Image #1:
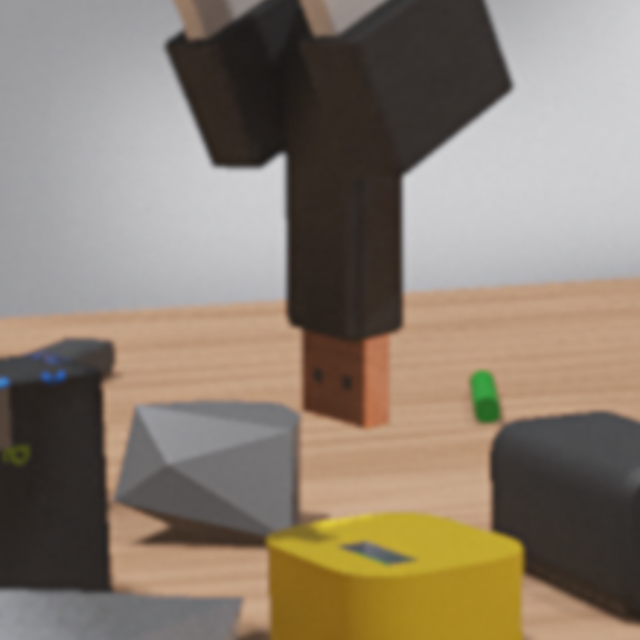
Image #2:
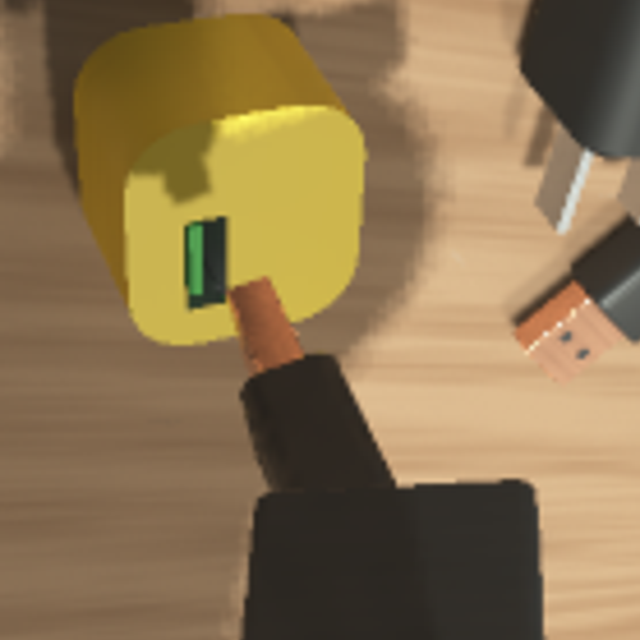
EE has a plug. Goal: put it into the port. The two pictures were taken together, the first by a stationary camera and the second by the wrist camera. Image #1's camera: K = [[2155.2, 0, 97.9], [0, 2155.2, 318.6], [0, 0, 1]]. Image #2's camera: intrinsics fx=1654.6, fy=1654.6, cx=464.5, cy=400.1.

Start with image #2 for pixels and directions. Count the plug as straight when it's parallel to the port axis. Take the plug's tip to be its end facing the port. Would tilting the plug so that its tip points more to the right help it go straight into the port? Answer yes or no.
no
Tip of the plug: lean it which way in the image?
Left
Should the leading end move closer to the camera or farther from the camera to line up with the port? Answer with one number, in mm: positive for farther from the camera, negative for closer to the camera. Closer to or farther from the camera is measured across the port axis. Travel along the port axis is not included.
6
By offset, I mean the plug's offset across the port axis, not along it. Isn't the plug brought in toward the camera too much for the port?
Yes
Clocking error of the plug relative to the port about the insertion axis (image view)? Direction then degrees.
CCW 11.9 deg
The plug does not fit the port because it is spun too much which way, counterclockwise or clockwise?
counterclockwise
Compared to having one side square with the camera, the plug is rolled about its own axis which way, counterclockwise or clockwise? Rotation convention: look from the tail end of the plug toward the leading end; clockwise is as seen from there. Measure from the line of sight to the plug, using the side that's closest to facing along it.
clockwise
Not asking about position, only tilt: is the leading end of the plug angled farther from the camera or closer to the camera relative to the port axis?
closer
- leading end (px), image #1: (345, 418)
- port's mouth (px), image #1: (376, 553)
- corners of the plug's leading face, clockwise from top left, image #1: (300, 412), (325, 406), (391, 424), (366, 430)
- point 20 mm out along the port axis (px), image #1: (372, 399)
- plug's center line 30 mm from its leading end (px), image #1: (343, 189)
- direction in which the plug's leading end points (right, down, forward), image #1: [0.03, 0.97, 0.23]
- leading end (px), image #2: (255, 320)
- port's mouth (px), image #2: (206, 264)
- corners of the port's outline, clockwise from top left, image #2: (184, 223), (227, 215), (227, 302), (185, 311)
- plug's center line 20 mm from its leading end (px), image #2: (322, 468)
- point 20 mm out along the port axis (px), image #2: (269, 382)
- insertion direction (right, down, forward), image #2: [-0.42, -0.66, 0.63]
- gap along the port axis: 17 mm
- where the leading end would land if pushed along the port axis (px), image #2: (202, 222)
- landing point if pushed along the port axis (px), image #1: (348, 544)
